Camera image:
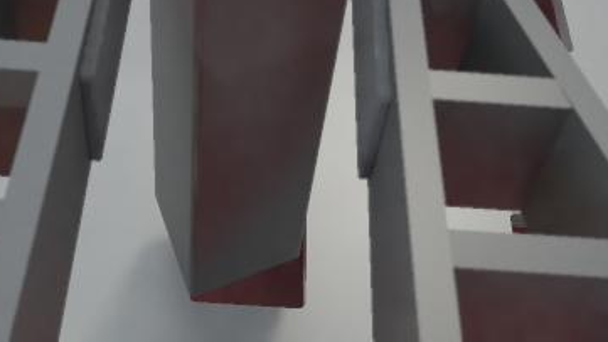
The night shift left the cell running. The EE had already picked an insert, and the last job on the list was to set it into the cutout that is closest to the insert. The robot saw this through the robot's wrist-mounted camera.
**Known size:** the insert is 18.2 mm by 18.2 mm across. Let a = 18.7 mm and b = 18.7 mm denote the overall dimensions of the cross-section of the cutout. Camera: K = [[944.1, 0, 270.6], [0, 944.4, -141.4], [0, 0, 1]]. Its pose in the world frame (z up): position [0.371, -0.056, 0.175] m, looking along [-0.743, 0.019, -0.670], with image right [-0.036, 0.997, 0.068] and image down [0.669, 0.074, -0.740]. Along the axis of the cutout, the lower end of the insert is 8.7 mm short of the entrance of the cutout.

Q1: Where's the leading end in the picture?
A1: (226, 222)
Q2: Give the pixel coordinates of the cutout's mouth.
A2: (250, 247)
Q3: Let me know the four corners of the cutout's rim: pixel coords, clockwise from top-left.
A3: (198, 191), (306, 198), (305, 309), (187, 301)
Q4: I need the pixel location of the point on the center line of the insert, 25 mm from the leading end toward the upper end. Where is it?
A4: (232, 137)
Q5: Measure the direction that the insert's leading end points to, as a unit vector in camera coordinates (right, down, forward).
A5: [-0.07, 0.74, 0.67]
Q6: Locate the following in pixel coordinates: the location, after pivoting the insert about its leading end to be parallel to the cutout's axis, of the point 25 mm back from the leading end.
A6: (232, 137)
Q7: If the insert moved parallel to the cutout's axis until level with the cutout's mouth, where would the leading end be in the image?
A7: (224, 248)
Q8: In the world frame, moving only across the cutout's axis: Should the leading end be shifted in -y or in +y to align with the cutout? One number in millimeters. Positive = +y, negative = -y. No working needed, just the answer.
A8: 4.2
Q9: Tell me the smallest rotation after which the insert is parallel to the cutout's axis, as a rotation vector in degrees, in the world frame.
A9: [0, 0, 0]
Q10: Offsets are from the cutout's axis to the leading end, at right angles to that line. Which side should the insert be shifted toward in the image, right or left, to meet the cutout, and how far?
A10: Right, 4.2 mm
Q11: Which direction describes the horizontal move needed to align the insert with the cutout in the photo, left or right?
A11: Right
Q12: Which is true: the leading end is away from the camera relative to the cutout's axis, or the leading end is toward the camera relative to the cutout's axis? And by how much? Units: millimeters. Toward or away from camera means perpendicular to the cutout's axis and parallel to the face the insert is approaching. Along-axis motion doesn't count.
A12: Toward, 0.5 mm
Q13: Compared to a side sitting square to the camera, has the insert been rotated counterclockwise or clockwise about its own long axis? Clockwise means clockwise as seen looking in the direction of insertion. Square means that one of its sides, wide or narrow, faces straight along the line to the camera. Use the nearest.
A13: Counterclockwise
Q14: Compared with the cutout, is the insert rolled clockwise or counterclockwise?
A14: Counterclockwise
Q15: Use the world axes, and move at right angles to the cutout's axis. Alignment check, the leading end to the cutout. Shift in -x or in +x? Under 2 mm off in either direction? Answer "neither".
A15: neither
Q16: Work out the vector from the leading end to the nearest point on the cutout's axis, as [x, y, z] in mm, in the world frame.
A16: [-0.4, 4.2, 0.0]
